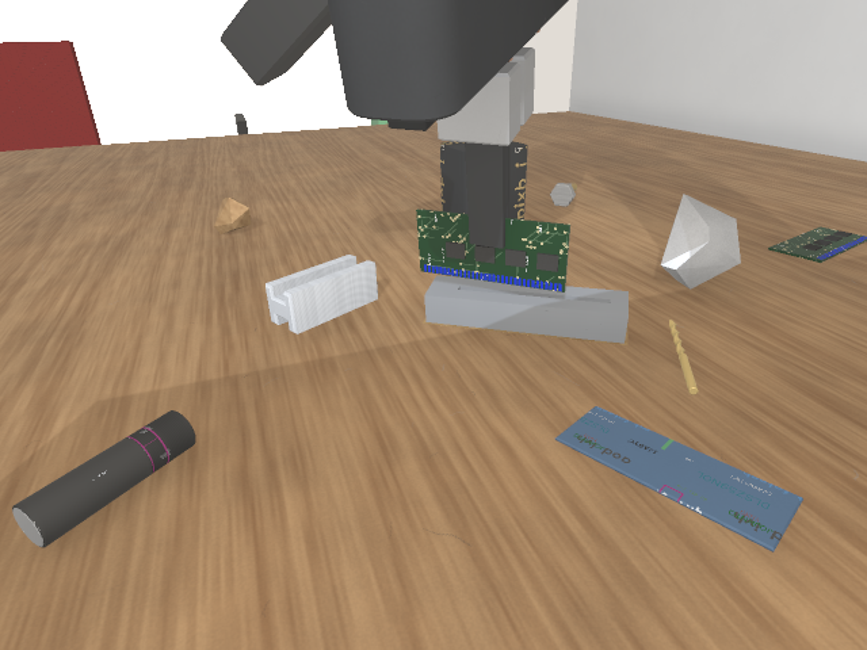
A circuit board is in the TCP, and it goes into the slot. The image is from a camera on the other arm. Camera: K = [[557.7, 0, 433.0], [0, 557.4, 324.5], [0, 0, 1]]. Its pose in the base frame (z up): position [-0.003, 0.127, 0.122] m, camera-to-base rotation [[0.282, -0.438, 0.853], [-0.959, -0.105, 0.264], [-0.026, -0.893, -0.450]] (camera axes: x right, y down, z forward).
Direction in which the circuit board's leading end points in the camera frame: [0.05, 0.85, 0.53]
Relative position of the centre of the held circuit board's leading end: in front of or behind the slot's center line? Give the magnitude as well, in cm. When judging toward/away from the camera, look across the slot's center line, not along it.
In front, 0.51 cm
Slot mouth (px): [531, 294]
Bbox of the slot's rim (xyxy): [458, 286, 610, 303]
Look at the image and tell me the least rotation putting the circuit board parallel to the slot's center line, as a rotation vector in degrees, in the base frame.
[0, 0, 0]
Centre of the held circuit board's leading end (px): [489, 280]
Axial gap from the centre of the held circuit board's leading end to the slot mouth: 0.95 cm
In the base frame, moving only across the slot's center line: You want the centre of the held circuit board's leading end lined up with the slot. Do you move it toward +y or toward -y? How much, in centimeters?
-y, 1.86 cm
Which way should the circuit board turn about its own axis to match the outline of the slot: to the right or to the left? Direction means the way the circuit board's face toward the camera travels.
Right
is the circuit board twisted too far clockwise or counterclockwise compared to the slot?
clockwise
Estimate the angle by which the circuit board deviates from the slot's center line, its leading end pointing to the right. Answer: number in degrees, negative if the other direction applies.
0
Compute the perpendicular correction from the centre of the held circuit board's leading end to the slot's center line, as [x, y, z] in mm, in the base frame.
[8.0, -18.6, 0.7]
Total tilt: 0°
